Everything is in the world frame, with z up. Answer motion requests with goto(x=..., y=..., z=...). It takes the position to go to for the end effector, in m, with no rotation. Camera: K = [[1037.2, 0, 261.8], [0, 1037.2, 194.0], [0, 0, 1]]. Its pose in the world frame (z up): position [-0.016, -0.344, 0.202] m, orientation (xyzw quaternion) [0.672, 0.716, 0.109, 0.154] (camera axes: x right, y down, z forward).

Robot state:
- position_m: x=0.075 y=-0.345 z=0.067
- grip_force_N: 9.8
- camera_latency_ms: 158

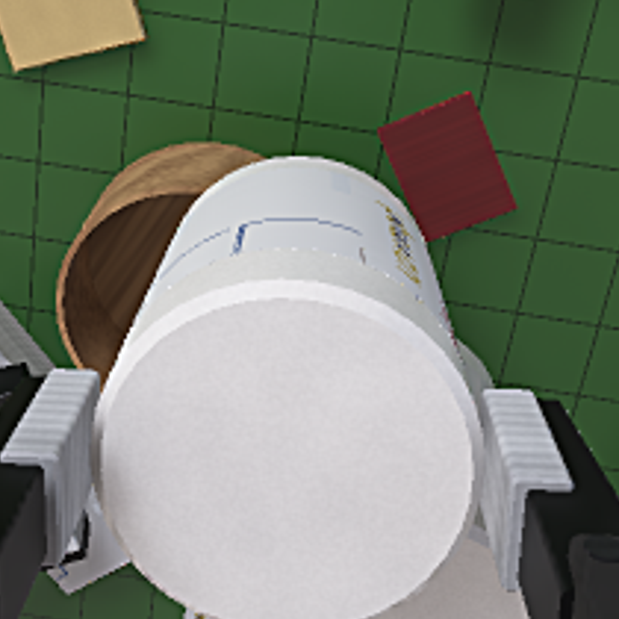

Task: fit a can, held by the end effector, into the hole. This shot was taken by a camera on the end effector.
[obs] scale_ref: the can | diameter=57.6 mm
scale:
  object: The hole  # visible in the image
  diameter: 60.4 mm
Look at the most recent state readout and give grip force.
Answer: 9.8 N
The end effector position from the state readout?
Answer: x=0.075 y=-0.345 z=0.067
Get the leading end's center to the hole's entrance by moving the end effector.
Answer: goto(x=0.088, y=-0.369, z=0.061)
